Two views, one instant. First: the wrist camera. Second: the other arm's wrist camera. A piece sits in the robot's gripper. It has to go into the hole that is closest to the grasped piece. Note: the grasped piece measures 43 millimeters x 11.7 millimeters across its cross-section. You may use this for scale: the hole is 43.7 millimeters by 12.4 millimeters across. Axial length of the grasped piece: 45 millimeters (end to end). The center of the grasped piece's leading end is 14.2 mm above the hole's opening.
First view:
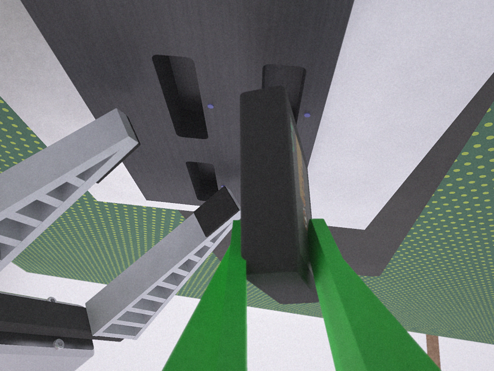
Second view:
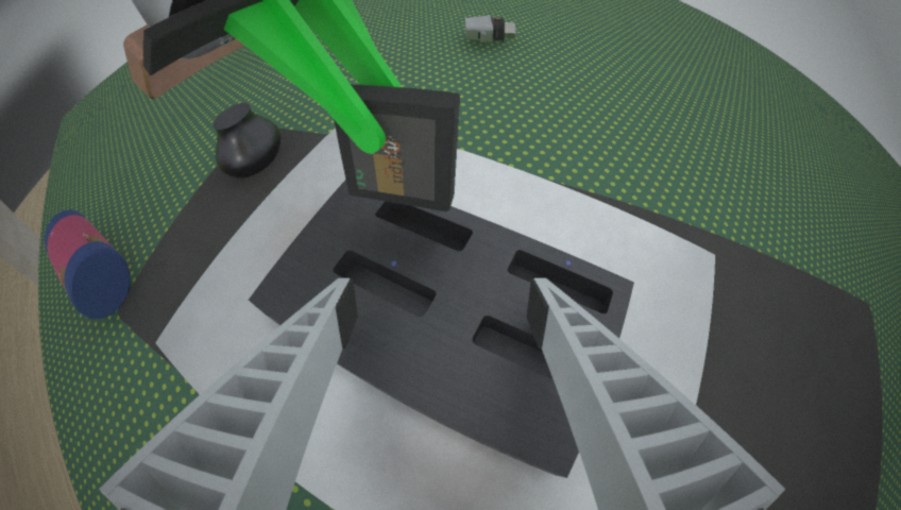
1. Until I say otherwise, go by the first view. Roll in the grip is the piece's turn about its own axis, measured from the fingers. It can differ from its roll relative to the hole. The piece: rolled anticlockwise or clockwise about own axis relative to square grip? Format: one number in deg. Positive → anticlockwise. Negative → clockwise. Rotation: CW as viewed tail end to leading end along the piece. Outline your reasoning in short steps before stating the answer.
Across its leading end, its midline runs from [258, 137] to [298, 130]
Square in the fingers, that would run from [258, 134] to [298, 133]
So it's rolled about 15° anticlockwise
Answer: 15

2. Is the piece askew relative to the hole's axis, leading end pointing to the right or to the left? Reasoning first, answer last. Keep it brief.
Leading end at [278, 133]
30 mm back along its center line: [283, 232]
If it were straight, that would be at [268, 231]
The difference has a component of 15.2 px to the right
At about 3.86 px/mm, that's 15.2 / 3.86 = 3.9 mm
Its tail end leans asin(3.9 / 30) = 7° that way, so its leading end points to the left
Answer: Left

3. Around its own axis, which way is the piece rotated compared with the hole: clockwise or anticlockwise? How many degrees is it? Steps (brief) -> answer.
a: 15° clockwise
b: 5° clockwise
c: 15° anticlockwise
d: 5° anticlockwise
Across its leading end, its midline runs from [258, 137] to [298, 130]
Matched to the hole, that would run from [258, 134] to [298, 133]
So it's rolled about 15° anticlockwise
Answer: c

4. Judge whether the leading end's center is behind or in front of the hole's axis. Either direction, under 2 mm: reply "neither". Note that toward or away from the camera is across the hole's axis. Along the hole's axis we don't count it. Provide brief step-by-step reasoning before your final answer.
The first view: leading end at [278, 133], hole at [279, 112]
The second view: leading end at [400, 194], hole at [422, 222]
Let g be the gap along the axis, d the offset away from the first view's camera, and s the offset to the right in the first view
s ≈ 0.2 mm
In the first view it looks 6.3 mm out along the axis: 0.81 g + 0.58 d = 6.3
In the second view it looks 12.9 mm out along the axis: 0.61 g - 0.47 d + 0.64 s = 12.9
Solving: g = 14.1 mm, d = -8.9 mm
Answer: In front

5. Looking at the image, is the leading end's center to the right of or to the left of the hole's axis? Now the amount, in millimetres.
Right, 0.2 mm

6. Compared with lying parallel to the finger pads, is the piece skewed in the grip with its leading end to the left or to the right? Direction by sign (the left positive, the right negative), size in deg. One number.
0
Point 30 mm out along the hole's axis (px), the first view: [271, 195]
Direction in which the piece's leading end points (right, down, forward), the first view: [-0.01, -0.91, 0.42]
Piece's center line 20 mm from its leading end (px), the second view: [397, 154]
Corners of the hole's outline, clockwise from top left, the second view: [388, 196], [474, 230], [461, 253], [373, 215]
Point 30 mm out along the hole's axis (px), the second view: [415, 173]
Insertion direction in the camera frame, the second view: [0.04, 0.52, 0.85]
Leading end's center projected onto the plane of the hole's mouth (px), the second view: [405, 215]
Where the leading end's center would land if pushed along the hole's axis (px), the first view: [282, 94]

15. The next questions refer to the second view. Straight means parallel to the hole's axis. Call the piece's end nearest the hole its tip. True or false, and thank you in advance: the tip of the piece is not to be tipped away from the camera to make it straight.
False

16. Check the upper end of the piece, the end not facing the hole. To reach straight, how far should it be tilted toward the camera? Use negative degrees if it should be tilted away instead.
6°
